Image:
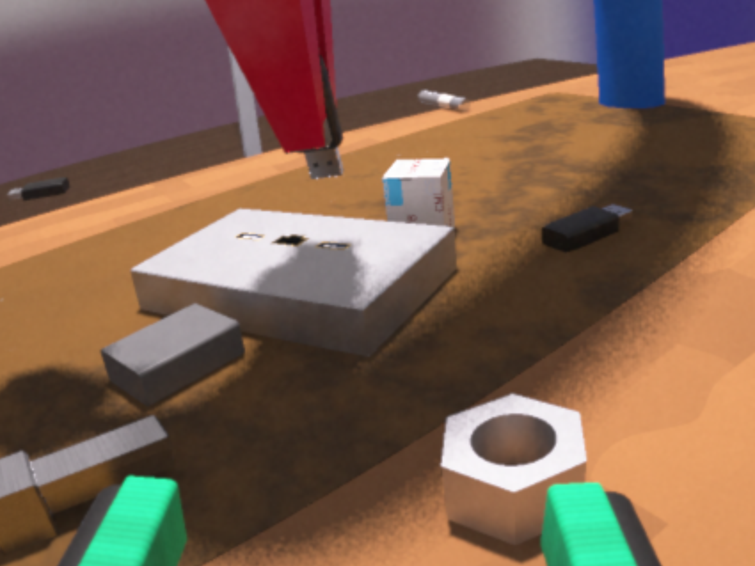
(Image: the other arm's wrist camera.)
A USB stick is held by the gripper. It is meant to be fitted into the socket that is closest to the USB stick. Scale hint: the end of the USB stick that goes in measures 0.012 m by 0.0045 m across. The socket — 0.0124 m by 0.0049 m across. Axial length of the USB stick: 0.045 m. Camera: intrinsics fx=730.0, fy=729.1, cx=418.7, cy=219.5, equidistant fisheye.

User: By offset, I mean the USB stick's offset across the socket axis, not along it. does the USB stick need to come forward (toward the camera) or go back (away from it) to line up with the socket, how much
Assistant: back, 4.9 mm

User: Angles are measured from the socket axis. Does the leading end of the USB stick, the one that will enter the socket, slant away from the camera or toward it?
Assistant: away

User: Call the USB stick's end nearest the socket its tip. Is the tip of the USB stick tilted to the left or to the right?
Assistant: The tip is tilted to the right.

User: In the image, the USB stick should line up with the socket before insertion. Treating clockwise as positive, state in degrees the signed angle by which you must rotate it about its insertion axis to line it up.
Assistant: +21°

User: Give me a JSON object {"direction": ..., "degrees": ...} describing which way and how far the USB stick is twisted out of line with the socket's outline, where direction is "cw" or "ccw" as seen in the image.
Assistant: {"direction": "ccw", "degrees": 21}

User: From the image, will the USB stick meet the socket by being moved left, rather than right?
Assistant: Yes

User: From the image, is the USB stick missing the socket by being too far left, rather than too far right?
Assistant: No
